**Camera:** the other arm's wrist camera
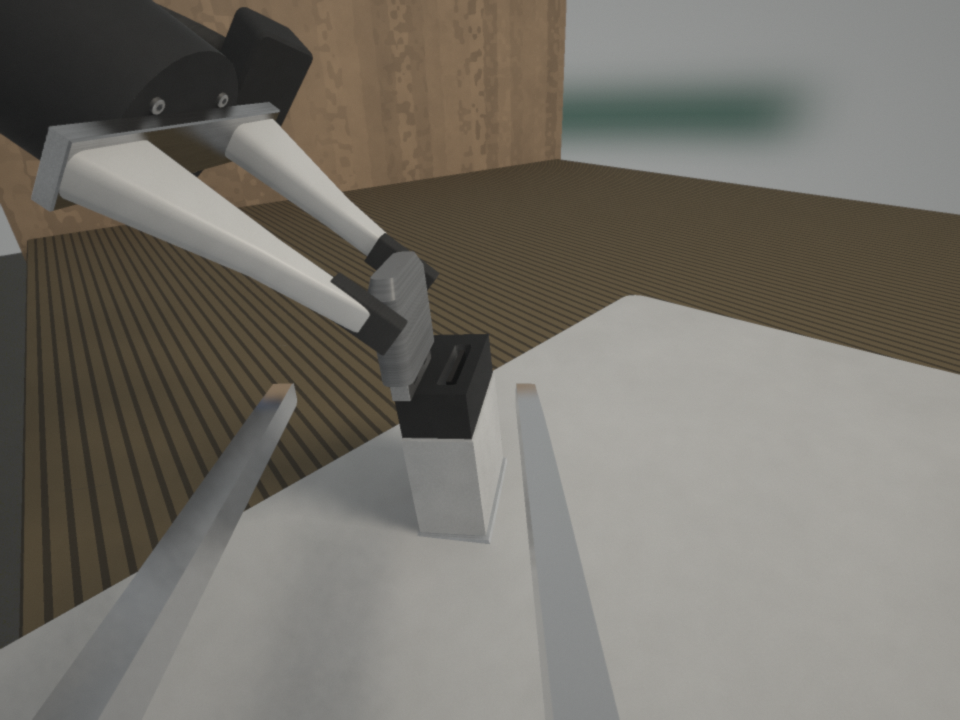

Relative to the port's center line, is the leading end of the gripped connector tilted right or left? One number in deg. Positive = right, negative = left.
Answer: -0.8
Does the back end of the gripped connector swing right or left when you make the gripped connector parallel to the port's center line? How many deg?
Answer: Left, 0.8°
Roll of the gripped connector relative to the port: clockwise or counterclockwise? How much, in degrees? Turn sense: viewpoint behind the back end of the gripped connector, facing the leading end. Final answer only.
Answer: Counterclockwise, 1.4°
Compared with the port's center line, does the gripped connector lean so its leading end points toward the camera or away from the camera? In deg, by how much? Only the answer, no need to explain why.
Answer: Away, 0.5°
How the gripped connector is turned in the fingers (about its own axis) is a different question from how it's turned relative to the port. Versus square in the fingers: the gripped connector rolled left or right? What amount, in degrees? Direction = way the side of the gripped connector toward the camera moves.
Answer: 0.0°
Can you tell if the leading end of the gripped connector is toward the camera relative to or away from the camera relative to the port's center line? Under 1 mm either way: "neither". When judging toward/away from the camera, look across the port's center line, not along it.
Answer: Toward
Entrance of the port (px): (455, 363)
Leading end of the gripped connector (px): (413, 378)
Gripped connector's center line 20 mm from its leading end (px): (405, 331)
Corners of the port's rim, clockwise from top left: (455, 344), (472, 344), (455, 384), (436, 384)
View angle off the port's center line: 62.8°
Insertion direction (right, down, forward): [0.10, 0.88, 0.46]
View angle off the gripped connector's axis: 61.4°
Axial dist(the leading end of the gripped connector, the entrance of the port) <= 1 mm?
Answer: Yes
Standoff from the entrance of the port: 0 mm
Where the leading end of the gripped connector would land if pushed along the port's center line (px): (413, 378)
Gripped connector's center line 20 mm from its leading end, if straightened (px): (404, 331)
